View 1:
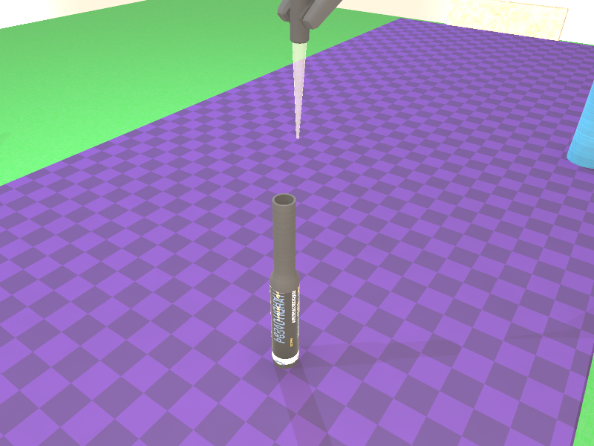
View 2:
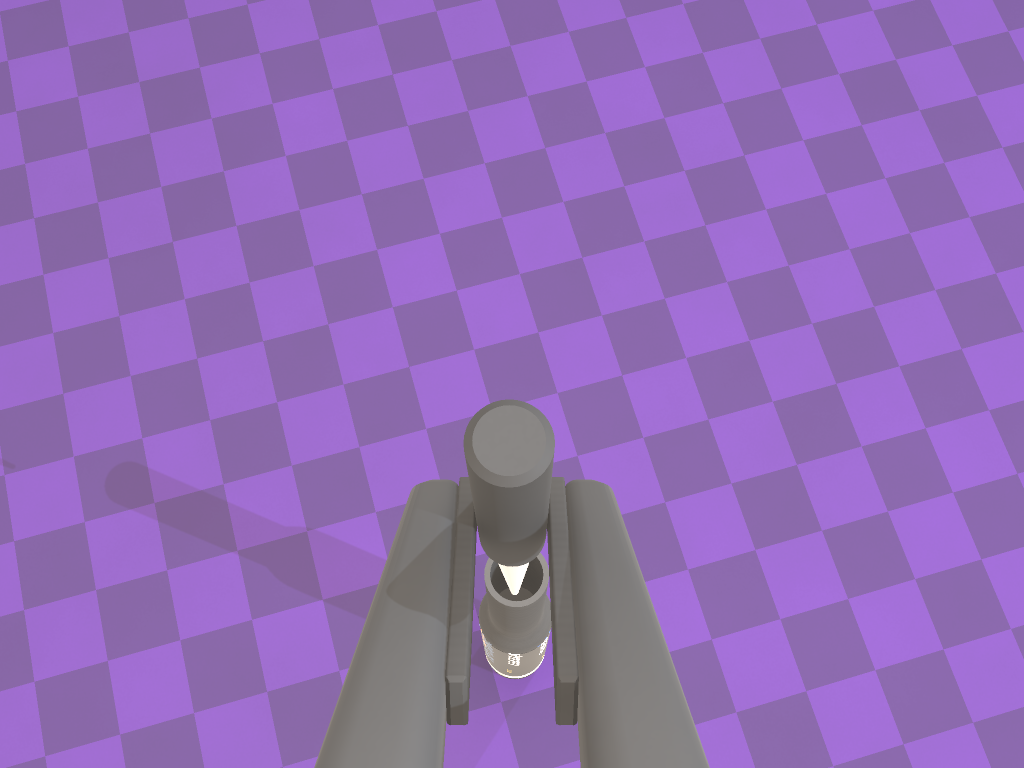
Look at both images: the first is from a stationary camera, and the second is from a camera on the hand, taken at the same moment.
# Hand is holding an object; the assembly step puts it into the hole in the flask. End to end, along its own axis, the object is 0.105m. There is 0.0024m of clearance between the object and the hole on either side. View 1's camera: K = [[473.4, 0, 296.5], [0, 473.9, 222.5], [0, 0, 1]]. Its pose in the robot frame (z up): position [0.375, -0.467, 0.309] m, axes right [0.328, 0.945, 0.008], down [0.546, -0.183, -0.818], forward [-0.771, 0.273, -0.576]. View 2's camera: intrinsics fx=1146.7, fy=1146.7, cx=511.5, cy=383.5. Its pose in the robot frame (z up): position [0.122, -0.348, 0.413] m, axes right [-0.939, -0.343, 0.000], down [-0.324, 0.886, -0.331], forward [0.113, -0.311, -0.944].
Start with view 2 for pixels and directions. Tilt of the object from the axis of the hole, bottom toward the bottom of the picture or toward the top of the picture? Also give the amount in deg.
Up, 0.3°

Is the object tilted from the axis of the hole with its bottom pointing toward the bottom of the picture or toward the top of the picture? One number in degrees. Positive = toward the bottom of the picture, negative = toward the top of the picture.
-0.3
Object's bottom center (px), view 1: [297, 138]

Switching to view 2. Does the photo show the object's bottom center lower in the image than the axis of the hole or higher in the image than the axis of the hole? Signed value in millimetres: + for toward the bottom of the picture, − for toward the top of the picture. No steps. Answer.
+10.0

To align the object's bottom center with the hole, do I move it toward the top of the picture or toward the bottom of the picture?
Up
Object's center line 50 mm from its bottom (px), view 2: [512, 540]
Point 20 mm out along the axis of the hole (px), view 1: [283, 171]
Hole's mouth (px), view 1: [284, 199]
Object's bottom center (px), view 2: [514, 591]
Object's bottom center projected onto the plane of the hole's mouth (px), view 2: [514, 618]

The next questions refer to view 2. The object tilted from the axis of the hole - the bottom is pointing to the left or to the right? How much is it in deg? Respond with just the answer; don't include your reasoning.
Right, 0.5°

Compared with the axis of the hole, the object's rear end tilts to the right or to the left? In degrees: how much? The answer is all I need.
Left, 0.5°
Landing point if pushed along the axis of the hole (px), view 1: [297, 194]
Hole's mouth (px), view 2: [516, 574]
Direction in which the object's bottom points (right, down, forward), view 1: [-0.02, 0.82, 0.58]
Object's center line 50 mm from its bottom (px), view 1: [299, 50]
